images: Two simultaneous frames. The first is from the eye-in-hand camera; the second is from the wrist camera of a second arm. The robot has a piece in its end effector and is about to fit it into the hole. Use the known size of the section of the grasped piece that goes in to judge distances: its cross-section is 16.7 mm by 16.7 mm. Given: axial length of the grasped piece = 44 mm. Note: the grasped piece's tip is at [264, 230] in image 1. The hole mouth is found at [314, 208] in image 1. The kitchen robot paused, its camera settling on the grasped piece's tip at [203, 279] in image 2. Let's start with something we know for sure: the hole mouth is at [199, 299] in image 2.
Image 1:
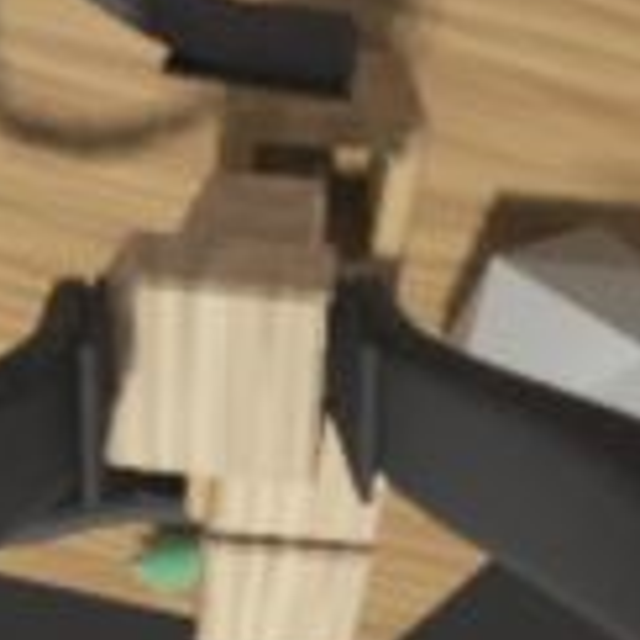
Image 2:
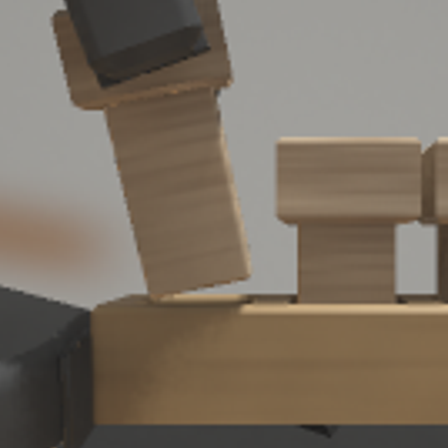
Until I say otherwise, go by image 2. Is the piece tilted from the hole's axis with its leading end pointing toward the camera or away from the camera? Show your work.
If it were straight, the piece would be seen about 87° from end-on
It's seen about 79° from end-on
Its back end leans 87 - 79 = 8° toward the camera, so its leading end points away from the camera
So: Away
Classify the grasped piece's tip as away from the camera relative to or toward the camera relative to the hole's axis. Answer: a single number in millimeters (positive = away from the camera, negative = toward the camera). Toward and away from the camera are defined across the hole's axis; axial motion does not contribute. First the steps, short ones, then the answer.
Image 2: leading end at [203, 279], hole at [199, 299]
Image 1: leading end at [264, 230], hole at [314, 208]
Let g be the gap along the axis, d the offset away from image 2's camera, and s the offset to the right in image 2
s ≈ 0.7 mm
In image 2 it looks 3.4 mm out along the axis: 1.0 g + 0.08 d = 3.4
In image 1 it looks -7.3 mm across the axis (right is positive): 1.0 d - 0.07 s = -7.3
Solving: g = 4.0 mm, d = -7.3 mm
So: -7.3
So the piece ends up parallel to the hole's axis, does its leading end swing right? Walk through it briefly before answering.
Leading end at [203, 279]
30 mm back along its center line: [162, 99]
If it were straight, that would be at [202, 99]
The difference has a component of 39.3 px left
At about 6.22 px/mm, that's 39.3 / 6.22 = 6.3 mm
Its back end leans asin(6.3 / 30) = 12° that way, so its leading end points right
So: No
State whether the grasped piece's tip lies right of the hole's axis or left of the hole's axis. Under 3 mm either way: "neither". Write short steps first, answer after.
Leading end at [203, 279], hole at [199, 299]
Gap along the axis ≈ 4.0 mm
Pushed straight in, it lands at [203, 302]
Its miss has a component of 4.2 px right
Scale that way ≈ 5.84 px/mm
Offset = 4.2 / 5.84 = 0.7 mm
So: neither
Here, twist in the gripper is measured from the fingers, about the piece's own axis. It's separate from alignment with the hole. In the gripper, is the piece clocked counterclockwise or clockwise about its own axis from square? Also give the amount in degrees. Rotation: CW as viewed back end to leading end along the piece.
Clockwise, 1°
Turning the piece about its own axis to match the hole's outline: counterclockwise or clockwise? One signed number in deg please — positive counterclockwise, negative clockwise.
-5
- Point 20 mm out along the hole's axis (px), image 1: [323, 293]
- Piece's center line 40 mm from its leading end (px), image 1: [216, 367]
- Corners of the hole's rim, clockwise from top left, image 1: [253, 145], [391, 155], [370, 267], [241, 258]
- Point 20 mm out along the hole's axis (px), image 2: [198, 186]
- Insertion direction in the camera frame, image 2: [0.00, 1.00, 0.04]
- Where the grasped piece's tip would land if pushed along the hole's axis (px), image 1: [263, 215]
